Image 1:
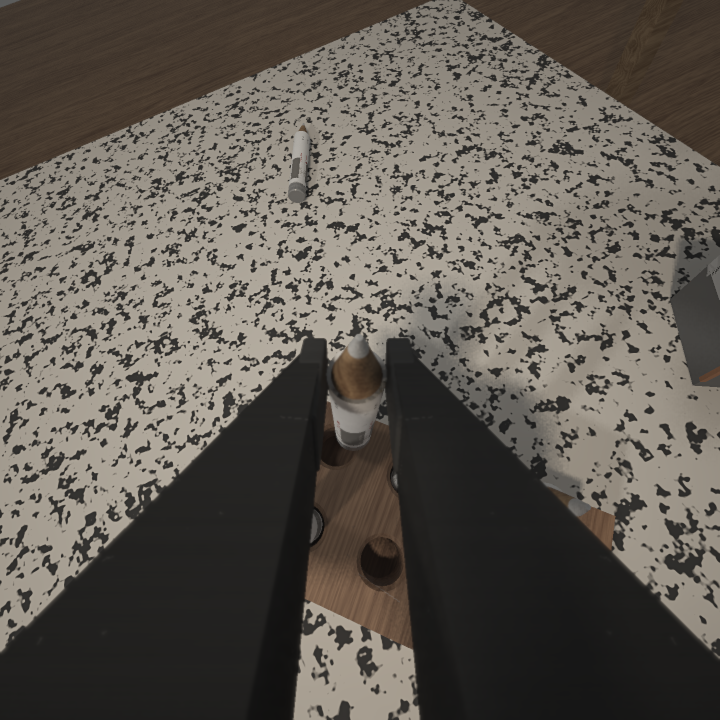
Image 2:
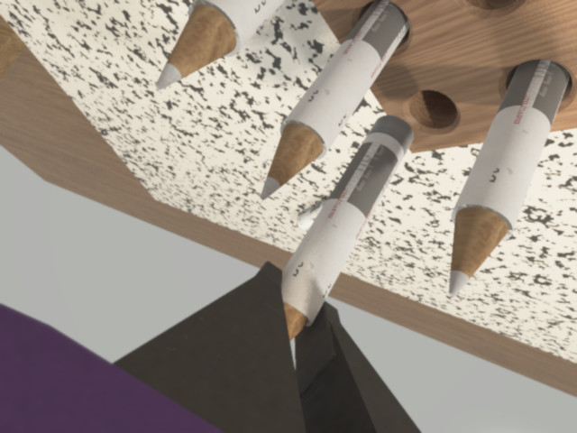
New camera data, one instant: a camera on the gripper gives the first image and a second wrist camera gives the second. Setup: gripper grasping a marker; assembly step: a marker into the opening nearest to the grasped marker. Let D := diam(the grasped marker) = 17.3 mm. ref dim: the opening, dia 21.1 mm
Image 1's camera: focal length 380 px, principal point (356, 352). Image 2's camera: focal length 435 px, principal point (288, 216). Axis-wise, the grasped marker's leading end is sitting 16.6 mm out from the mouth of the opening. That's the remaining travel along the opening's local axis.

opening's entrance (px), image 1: (336, 445)
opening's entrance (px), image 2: (430, 113)
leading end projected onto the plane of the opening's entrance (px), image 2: (410, 103)
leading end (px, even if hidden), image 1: (353, 433)
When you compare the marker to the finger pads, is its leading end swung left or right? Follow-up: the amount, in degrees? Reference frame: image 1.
left, 1°
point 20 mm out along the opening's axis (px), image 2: (413, 145)
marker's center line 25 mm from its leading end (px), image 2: (369, 172)
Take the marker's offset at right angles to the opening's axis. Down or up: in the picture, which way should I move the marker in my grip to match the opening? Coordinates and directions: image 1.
down
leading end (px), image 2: (394, 129)
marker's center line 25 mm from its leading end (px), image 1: (354, 422)
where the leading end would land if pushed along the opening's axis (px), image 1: (353, 439)
